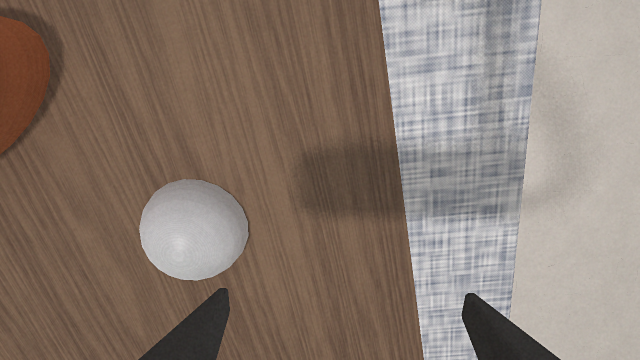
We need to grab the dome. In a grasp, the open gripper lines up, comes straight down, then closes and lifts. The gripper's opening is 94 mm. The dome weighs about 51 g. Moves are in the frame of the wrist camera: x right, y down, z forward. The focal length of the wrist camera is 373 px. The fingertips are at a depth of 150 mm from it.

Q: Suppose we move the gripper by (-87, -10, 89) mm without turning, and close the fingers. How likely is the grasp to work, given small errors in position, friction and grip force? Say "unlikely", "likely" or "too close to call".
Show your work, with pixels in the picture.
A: Open fingertips: (126, 239) and (272, 242)
Their height above the table: 12 mm
Way in: clear.
The fingers overlap it by 22 mm from their tips.
Width at the pads: 64 mm
Once gripped, the pads press on it about 20° from head-on.
Weight: about 51 g
Center of mass: (190, 237), 3 mm horizontally from the middle of where it's gripped
The pads can hold that.
Answer: likely
